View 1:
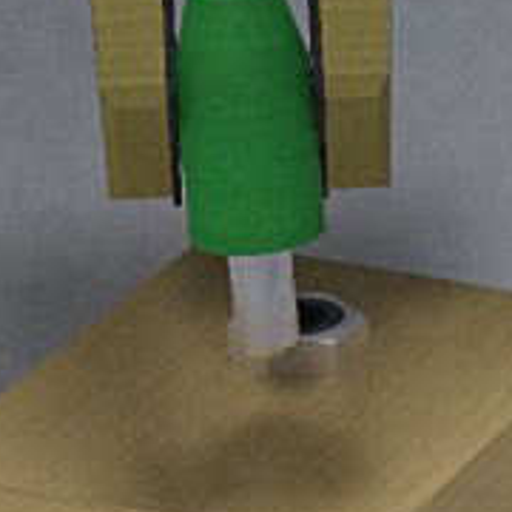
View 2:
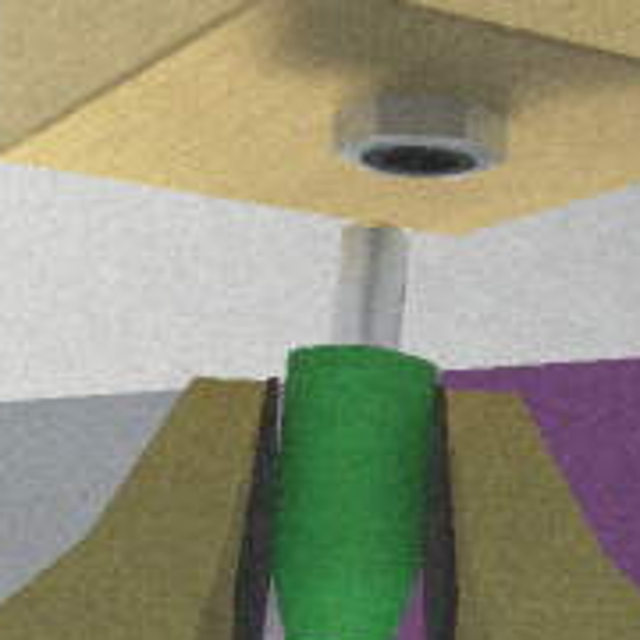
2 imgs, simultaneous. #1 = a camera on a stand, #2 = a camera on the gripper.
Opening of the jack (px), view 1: (297, 316)
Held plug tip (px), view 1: (269, 349)
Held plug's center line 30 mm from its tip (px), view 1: (237, 26)
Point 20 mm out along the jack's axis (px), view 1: (288, 111)
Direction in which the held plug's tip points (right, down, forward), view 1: [0.09, 0.95, 0.31]
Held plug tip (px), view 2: (376, 227)
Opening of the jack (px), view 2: (418, 161)
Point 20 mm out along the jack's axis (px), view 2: (405, 435)
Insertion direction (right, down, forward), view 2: [0.05, -1.00, 0.01]
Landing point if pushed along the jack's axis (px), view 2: (378, 196)
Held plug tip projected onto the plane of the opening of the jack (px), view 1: (270, 374)

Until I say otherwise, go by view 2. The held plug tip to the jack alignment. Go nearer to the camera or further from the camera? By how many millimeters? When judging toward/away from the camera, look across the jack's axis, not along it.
Nearer, 12 mm

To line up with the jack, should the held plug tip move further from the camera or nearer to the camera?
Nearer

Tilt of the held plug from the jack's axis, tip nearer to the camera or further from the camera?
Further

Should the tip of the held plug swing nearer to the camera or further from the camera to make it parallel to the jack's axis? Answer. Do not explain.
Nearer

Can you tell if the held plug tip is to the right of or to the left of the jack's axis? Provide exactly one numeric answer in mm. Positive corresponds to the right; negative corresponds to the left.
-3
